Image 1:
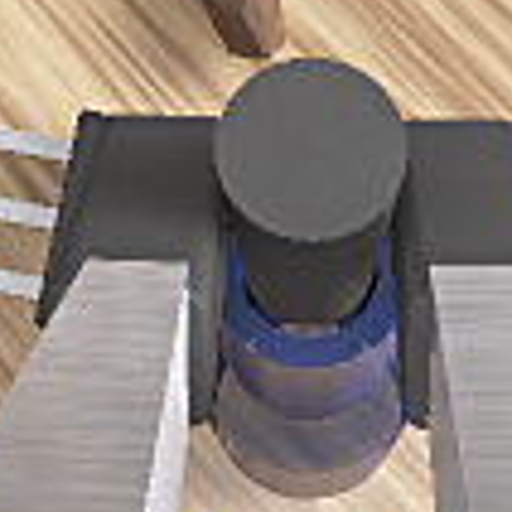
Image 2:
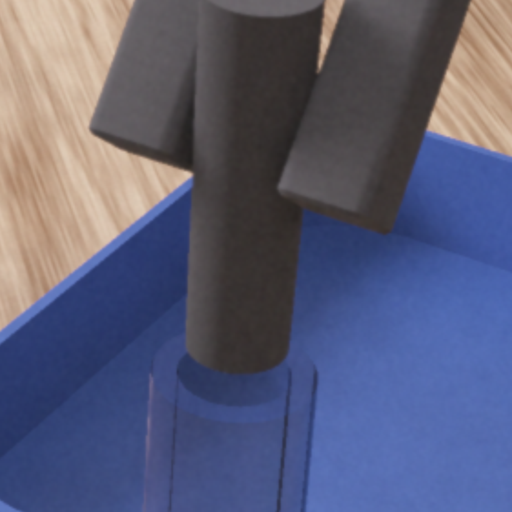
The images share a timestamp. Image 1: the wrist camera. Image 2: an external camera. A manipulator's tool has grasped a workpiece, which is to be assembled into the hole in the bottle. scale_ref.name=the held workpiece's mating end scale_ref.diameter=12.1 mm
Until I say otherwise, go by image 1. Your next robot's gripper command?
It's lined up and straight, so slide it straight in.
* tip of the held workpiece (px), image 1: (308,264)
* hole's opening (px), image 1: (308,270)
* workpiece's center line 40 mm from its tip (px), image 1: (311,159)
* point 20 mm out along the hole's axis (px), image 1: (309,226)
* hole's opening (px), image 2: (234,372)
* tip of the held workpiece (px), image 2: (237,344)
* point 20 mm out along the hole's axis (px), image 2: (245,218)
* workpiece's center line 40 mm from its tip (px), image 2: (260,17)
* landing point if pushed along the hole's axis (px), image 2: (235,372)
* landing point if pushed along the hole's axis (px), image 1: (308,271)
